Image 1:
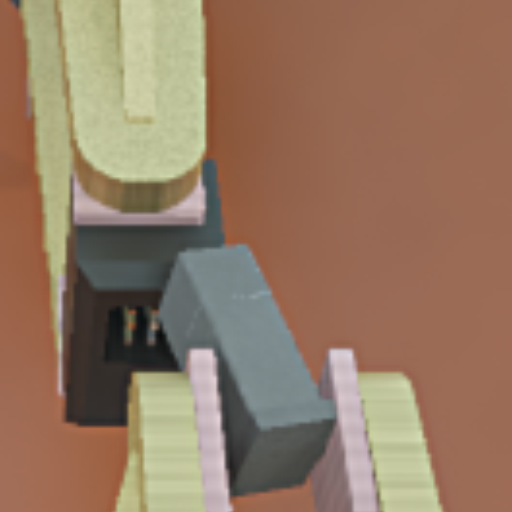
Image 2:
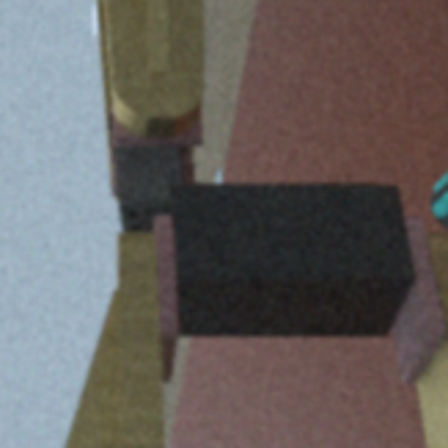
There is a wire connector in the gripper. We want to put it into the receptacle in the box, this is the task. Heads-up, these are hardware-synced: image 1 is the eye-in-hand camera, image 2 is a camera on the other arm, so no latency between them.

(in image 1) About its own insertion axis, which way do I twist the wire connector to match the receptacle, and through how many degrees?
Counterclockwise, through 8.3 degrees.

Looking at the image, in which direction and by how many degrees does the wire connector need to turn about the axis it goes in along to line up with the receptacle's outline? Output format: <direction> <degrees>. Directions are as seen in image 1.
counterclockwise 8.3

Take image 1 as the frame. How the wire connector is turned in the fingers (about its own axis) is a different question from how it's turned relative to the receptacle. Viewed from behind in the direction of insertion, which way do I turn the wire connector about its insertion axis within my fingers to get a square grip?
Anticlockwise

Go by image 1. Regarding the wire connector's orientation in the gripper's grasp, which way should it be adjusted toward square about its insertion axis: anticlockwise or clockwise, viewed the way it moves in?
Anticlockwise

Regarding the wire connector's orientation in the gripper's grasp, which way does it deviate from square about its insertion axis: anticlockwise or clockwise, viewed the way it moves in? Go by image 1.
Clockwise

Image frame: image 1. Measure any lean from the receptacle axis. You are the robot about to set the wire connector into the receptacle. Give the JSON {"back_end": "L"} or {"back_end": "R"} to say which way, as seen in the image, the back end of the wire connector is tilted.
{"back_end": "R"}

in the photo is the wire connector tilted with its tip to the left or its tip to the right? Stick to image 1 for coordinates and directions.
left

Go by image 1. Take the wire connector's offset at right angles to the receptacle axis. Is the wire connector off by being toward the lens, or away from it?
Toward the lens, 10.5 mm.

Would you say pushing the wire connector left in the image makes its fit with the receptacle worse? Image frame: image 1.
No

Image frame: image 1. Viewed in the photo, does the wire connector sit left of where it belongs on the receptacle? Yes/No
No

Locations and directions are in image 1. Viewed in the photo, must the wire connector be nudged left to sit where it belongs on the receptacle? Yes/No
Yes
